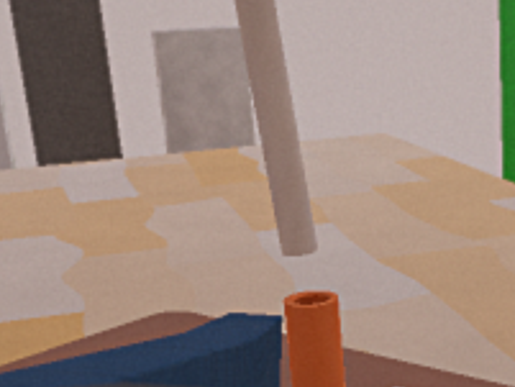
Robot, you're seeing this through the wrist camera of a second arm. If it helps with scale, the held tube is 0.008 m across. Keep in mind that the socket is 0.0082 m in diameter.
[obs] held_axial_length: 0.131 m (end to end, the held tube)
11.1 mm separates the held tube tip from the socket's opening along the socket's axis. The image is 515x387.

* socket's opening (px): (311, 298)
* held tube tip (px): (300, 251)
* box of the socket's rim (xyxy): [292, 292, 329, 303]
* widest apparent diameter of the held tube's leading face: 37 px
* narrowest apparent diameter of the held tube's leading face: 9 px
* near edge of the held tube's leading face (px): (300, 256)
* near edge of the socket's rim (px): (311, 303)
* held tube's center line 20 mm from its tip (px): (283, 160)
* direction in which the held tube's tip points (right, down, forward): [0.13, 0.92, 0.36]
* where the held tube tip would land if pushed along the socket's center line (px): (304, 299)

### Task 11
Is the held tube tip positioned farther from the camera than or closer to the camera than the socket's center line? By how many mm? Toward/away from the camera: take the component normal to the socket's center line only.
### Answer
0.8 mm closer

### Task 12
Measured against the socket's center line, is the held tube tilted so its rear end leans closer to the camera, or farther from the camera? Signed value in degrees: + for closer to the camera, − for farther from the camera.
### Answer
1

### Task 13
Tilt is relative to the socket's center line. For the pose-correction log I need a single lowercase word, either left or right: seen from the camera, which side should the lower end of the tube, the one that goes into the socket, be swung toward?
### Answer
left

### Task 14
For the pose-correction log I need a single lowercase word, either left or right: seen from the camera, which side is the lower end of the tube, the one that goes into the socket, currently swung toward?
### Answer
right
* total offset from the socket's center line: 1.7 mm
